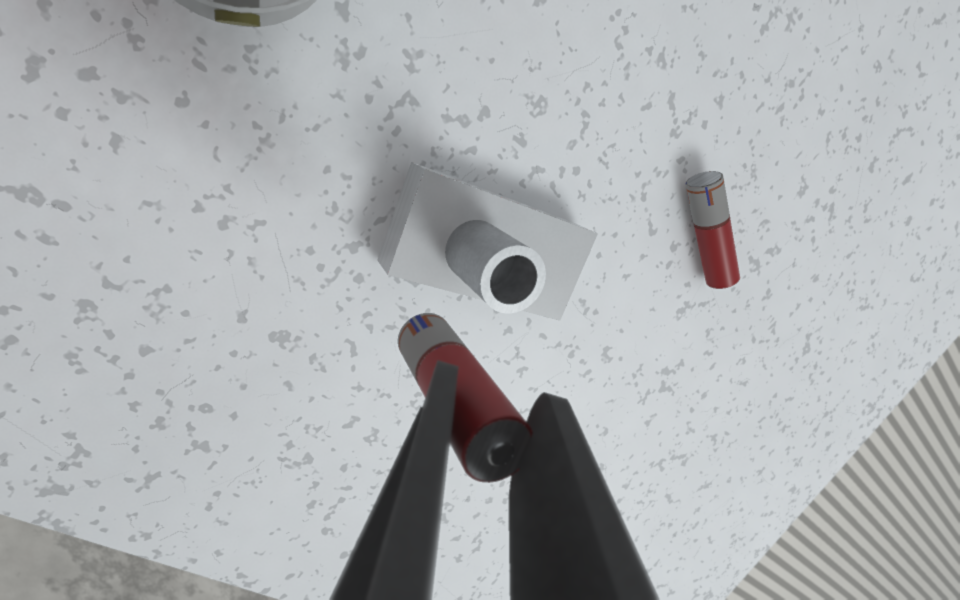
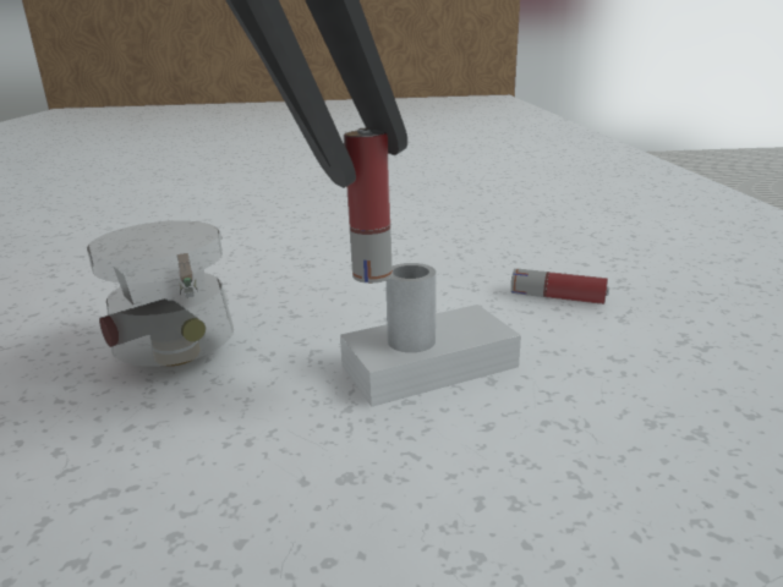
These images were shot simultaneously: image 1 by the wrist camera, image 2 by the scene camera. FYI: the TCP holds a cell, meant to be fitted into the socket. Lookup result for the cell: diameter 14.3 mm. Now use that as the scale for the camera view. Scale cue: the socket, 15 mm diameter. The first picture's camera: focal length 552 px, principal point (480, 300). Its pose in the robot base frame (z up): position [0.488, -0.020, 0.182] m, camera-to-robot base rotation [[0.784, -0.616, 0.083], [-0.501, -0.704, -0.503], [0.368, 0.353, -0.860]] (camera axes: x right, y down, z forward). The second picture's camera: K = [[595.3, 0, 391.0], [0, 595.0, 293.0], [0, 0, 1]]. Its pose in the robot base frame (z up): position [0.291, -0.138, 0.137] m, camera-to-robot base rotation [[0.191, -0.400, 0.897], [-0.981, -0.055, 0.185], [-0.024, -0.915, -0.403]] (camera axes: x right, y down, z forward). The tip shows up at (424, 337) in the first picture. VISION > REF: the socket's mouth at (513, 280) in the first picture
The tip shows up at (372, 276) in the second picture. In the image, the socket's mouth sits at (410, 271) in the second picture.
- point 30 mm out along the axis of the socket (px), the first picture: (566, 320)
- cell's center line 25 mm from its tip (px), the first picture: (455, 384)
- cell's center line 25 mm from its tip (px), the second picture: (369, 208)
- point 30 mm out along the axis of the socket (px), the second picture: (409, 199)
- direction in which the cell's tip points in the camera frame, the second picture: [0.03, 0.91, 0.41]
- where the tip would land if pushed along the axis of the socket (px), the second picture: (373, 300)
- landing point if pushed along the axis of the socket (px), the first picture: (414, 323)
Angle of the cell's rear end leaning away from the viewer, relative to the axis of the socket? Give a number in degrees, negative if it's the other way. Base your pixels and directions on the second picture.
-0.3
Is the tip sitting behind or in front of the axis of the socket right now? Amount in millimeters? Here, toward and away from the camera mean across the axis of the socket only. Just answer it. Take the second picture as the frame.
in front, 27.3 mm
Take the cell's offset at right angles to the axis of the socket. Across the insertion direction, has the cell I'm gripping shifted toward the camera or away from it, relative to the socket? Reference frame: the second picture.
It has shifted toward the camera.
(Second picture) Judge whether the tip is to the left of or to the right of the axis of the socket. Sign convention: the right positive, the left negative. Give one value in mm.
-14.5
